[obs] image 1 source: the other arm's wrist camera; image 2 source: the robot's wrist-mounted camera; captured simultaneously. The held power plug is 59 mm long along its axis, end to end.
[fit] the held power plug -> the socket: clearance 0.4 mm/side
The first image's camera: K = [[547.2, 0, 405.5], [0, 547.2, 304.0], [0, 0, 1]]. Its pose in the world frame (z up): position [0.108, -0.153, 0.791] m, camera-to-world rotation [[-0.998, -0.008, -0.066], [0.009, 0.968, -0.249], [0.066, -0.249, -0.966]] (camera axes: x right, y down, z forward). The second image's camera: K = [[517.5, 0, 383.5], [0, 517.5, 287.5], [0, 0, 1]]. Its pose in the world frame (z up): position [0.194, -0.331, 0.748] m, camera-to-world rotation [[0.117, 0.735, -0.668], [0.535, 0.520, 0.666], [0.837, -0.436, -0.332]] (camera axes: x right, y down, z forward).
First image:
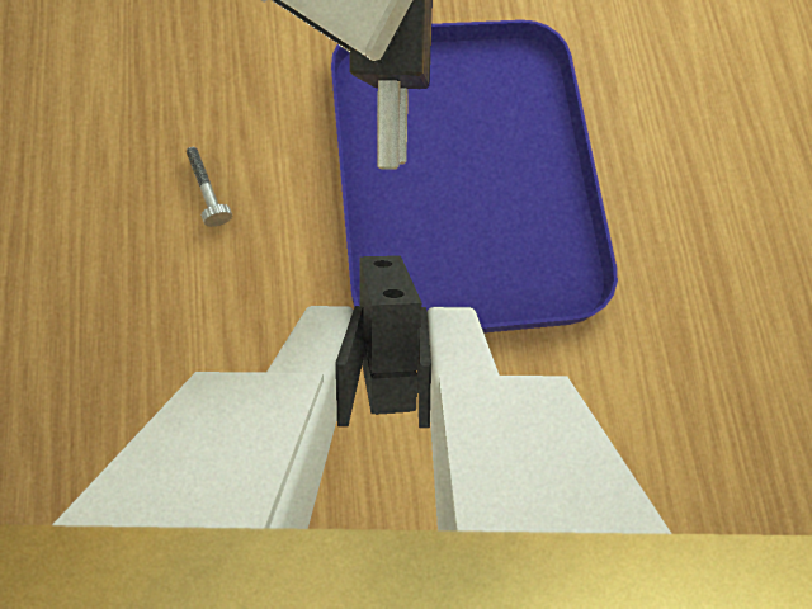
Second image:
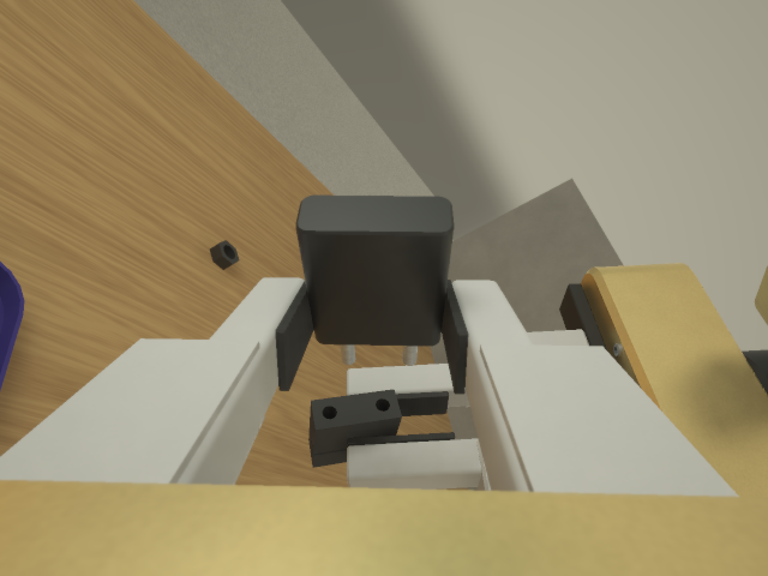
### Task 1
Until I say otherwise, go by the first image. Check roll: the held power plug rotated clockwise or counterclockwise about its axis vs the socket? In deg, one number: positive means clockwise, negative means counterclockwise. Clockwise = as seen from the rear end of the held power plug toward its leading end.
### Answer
15
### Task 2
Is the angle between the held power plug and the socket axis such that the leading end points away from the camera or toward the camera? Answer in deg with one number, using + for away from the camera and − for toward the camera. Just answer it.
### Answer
-8
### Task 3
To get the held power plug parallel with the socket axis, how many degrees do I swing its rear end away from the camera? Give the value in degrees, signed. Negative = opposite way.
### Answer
-8
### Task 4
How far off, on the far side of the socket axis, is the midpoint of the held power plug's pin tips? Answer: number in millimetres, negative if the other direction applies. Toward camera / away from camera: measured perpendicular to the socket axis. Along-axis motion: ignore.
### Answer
-4.5
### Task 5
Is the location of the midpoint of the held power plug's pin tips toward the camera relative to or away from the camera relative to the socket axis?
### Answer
Toward
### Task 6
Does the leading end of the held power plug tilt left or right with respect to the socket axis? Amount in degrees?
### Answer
Right, 1 degree
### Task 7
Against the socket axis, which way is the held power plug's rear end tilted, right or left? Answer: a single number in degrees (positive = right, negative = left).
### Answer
-1
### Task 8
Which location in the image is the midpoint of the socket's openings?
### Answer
(387, 277)
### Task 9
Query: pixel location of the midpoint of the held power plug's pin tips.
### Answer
(392, 166)
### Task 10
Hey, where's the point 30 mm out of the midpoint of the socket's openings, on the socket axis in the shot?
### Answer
(390, 155)
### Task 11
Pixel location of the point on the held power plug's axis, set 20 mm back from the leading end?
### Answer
(394, 67)
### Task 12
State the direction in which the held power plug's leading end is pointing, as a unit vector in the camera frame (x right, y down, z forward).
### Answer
[-0.02, 0.95, 0.30]
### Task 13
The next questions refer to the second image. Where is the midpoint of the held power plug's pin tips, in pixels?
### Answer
(379, 360)
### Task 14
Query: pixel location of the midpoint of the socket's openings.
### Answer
(356, 408)
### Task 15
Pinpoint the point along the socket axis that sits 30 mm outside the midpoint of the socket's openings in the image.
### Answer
(365, 359)
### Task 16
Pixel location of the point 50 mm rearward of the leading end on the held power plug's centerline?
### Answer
(375, 243)
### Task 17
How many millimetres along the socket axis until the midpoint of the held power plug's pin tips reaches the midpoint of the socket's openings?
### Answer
28.5 mm
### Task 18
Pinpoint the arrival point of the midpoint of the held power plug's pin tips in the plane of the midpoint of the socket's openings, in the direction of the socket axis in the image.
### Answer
(369, 407)
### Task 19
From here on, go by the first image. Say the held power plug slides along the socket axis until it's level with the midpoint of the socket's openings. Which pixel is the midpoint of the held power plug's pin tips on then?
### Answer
(389, 284)
